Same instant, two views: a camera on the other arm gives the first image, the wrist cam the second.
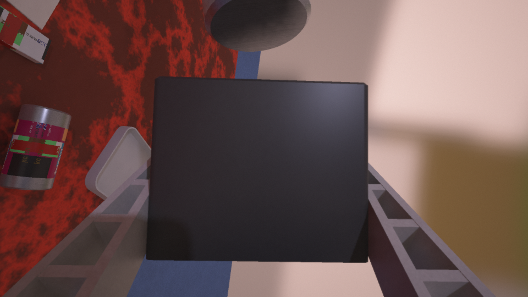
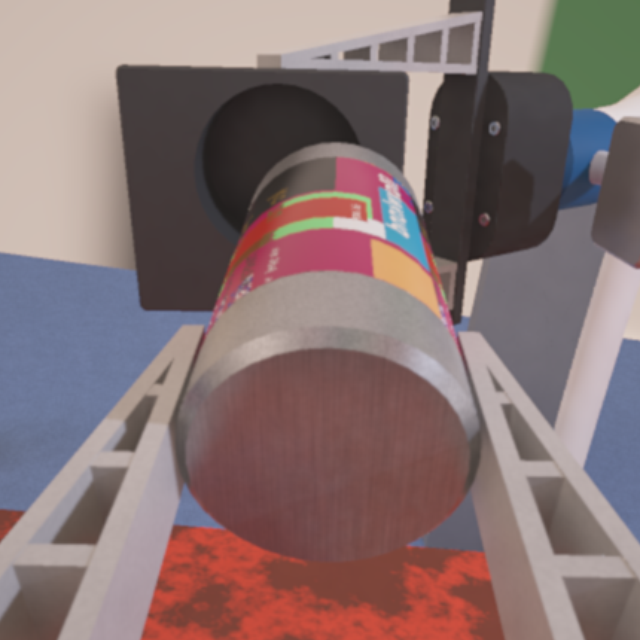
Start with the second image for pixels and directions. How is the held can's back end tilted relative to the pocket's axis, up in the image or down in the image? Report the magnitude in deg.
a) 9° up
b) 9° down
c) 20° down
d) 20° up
b

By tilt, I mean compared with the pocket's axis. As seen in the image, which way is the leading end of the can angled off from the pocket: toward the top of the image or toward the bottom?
top

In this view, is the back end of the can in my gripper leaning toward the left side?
Yes

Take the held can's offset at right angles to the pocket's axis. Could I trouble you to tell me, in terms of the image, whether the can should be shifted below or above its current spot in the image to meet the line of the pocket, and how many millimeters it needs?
Above, 9.1 mm

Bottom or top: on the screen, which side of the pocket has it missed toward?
bottom
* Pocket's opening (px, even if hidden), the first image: (276, 104)
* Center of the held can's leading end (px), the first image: (259, 27)
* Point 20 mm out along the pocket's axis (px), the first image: (277, 63)
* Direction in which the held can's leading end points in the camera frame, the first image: [0.14, 0.99, -0.10]
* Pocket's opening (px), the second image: (280, 176)
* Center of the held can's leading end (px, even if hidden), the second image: (335, 228)
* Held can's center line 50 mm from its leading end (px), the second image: (332, 324)
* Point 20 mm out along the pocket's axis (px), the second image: (277, 187)
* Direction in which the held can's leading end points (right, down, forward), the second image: [0.01, -0.55, 0.83]
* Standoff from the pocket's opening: 29.0 mm
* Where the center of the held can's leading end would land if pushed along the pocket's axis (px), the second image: (331, 207)
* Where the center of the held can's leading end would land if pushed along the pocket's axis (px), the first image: (257, 95)

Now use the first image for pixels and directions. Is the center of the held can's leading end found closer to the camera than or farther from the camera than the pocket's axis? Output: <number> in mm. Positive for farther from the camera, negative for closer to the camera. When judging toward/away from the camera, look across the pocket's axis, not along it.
-15.3

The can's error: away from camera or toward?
Toward the camera.
